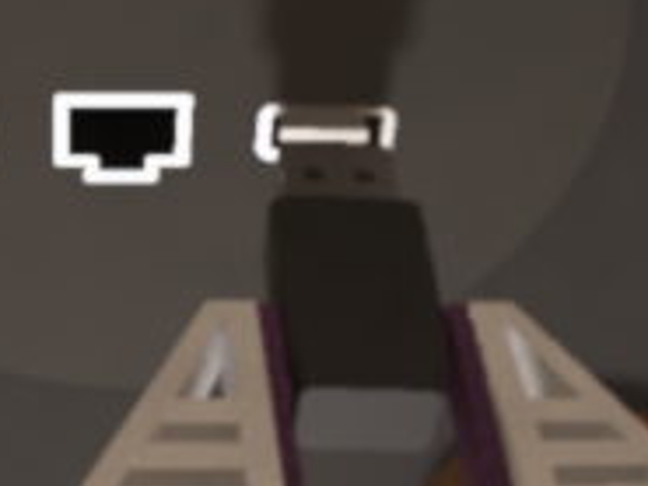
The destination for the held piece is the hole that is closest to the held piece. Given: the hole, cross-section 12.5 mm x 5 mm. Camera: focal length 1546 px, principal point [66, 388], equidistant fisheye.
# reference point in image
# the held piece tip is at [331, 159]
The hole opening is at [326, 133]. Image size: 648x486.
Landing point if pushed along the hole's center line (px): [326, 134]
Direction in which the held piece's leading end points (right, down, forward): [0.04, -0.72, 0.70]
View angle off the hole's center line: 37 deg
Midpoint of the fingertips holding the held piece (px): [358, 325]
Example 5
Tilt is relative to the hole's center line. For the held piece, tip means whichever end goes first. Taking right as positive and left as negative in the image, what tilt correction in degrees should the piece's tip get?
-2°
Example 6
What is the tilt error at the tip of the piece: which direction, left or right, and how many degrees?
Right, 2°
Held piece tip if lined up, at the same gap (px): [331, 157]
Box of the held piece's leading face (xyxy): [273, 139, 389, 178]
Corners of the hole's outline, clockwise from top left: [270, 113], [385, 115], [379, 152], [266, 150]
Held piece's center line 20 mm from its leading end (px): [349, 284]
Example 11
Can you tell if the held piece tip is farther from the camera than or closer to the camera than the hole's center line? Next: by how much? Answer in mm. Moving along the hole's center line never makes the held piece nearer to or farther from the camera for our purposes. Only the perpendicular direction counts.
0.2 mm farther
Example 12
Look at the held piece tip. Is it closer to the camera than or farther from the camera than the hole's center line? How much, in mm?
0.2 mm farther
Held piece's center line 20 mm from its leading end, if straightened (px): [357, 284]
